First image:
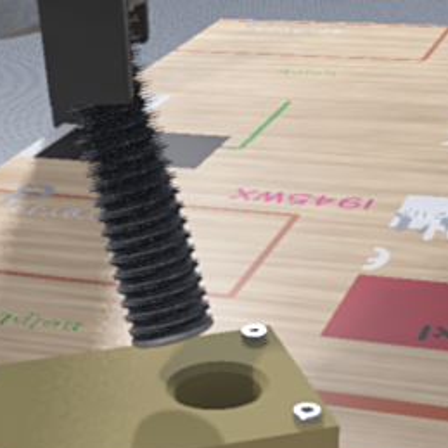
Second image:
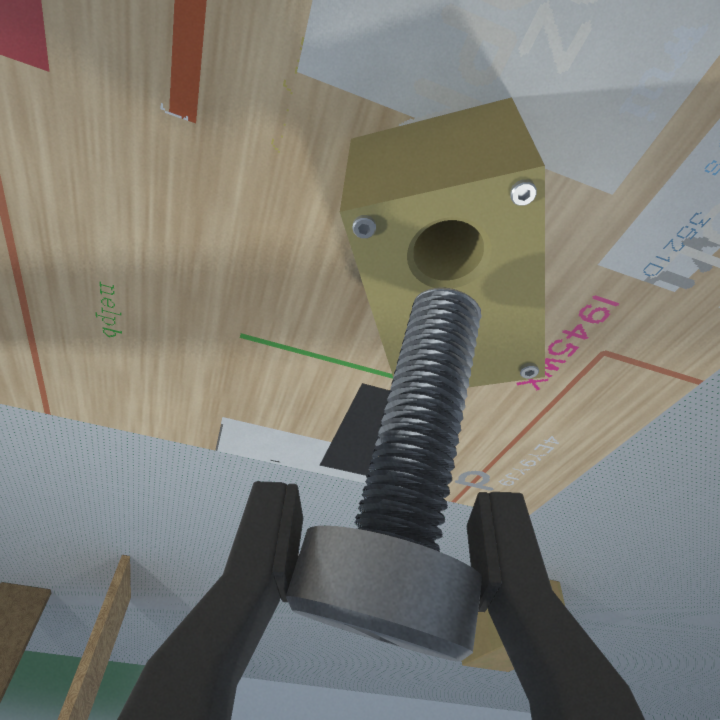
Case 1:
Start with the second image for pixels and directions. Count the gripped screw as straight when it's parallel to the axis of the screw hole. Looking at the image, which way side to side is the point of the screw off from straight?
Right
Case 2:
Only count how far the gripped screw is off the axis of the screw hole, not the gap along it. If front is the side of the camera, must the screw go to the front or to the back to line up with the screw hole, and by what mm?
To the front, 9.1 mm.
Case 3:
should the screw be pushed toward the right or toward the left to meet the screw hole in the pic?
toward the right
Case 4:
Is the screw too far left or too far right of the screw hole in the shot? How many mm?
Left, 2.4 mm
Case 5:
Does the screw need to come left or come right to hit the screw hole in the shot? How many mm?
Right, 2.4 mm
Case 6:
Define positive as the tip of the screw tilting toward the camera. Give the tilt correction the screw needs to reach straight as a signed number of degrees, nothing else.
-10
